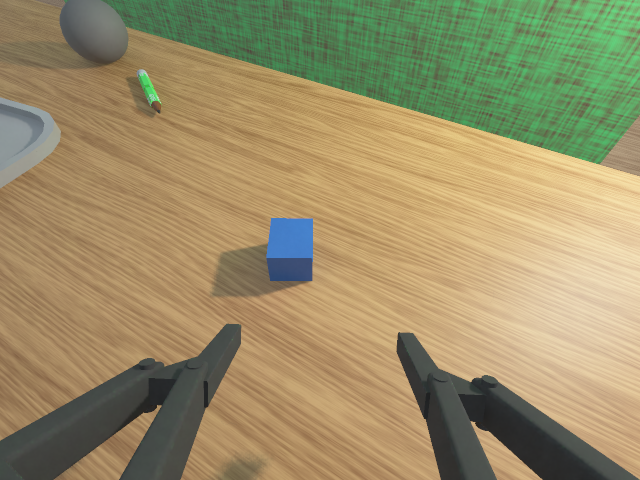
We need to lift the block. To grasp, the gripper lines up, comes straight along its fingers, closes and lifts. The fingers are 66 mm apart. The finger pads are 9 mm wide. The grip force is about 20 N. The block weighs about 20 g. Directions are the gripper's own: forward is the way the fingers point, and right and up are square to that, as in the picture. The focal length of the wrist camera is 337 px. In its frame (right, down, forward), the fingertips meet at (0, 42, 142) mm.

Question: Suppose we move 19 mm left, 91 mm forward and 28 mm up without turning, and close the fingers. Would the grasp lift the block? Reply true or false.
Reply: true
